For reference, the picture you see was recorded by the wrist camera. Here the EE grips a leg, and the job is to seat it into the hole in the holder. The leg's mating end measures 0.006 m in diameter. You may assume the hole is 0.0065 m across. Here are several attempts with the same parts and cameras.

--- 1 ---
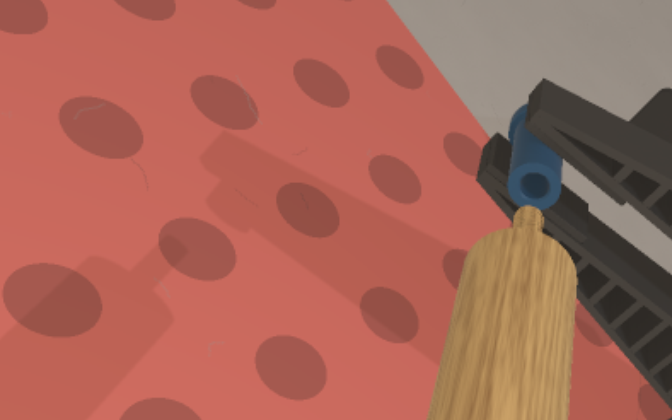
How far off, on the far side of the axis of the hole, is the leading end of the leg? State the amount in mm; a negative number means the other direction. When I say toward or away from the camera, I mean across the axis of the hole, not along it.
-5

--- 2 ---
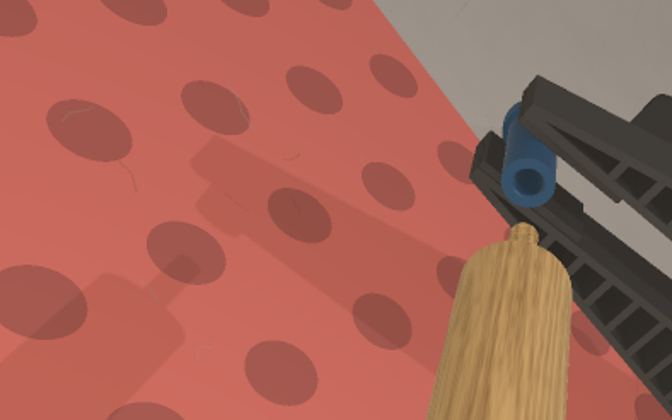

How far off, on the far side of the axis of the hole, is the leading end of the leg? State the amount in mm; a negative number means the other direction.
1

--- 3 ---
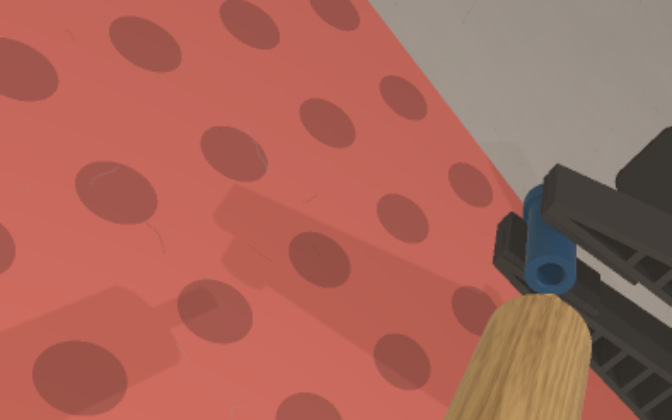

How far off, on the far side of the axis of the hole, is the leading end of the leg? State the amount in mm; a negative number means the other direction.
-4

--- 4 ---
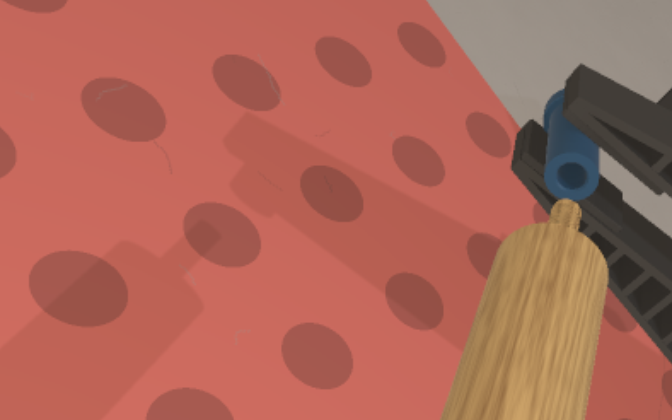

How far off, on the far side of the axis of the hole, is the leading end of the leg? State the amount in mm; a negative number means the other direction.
-3

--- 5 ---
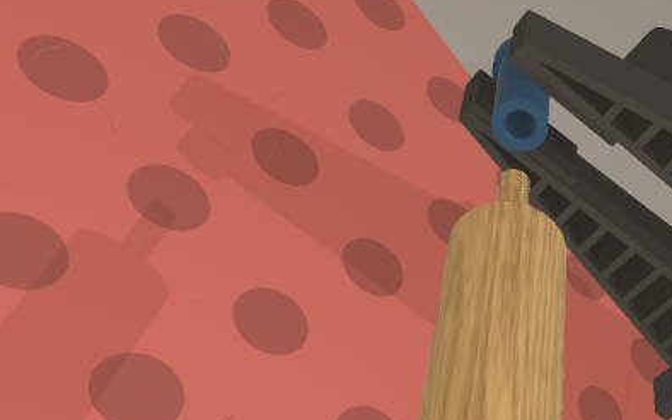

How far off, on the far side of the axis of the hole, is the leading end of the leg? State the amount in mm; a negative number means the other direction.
0

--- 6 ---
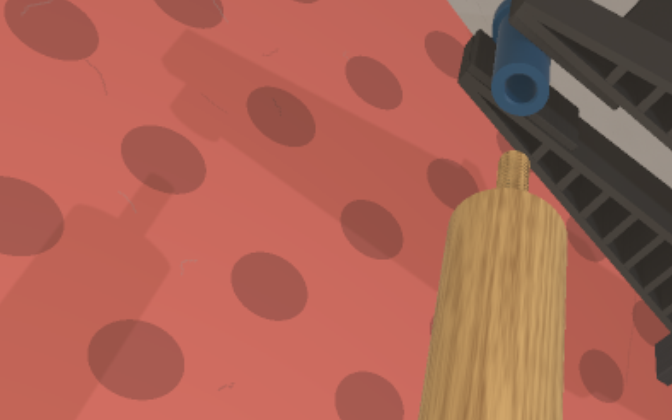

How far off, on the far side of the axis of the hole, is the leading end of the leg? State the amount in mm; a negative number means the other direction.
2

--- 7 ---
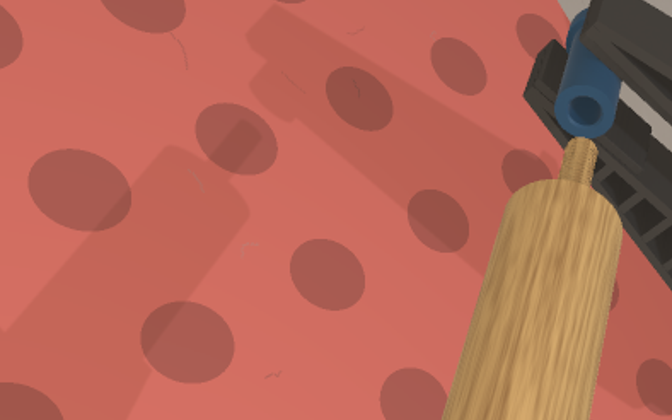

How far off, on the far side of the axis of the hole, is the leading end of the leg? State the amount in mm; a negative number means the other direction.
-1

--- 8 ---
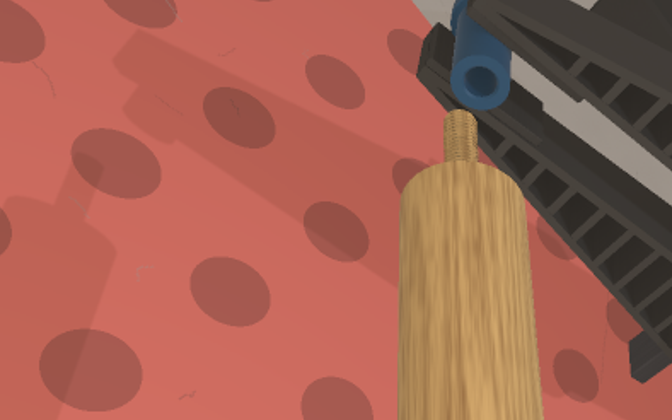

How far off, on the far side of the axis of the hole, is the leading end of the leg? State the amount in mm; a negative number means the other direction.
-4
